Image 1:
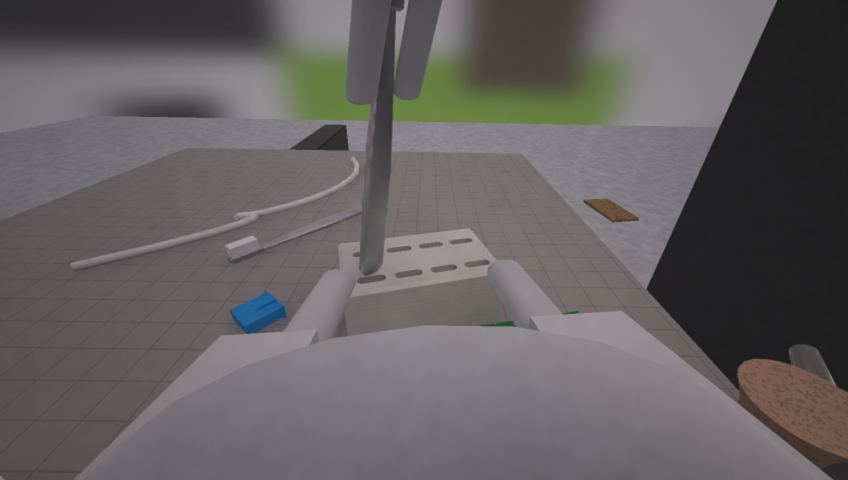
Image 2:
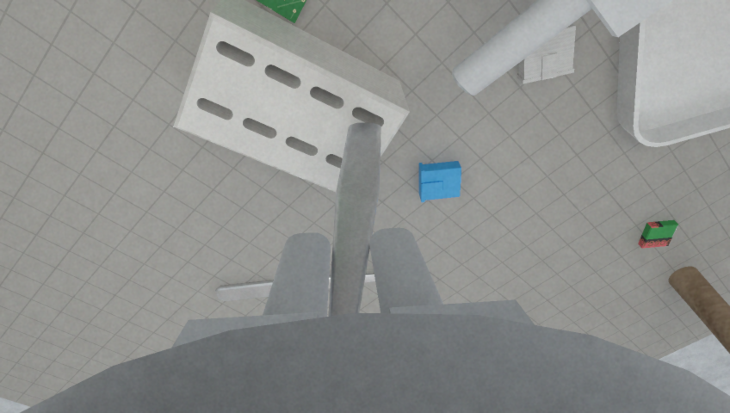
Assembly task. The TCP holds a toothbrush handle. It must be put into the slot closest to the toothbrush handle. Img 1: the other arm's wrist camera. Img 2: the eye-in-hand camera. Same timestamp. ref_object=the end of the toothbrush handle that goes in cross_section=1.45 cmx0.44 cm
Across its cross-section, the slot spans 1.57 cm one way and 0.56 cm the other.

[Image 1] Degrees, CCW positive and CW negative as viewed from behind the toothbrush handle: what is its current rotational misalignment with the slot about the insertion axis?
30°
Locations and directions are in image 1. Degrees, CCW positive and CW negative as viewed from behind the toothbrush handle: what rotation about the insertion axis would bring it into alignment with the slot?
-30°
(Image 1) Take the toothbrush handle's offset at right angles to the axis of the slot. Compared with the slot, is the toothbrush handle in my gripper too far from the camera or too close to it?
It's too far from the camera.
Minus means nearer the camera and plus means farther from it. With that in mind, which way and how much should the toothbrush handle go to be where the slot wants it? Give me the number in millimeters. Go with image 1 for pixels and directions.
-3.0 mm
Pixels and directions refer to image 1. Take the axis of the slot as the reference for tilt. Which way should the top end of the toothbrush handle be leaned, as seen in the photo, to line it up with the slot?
Left
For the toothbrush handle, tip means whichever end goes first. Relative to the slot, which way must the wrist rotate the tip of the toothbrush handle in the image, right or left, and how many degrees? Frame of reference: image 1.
Right, 7 degrees
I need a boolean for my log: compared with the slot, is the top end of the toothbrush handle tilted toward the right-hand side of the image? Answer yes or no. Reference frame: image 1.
yes
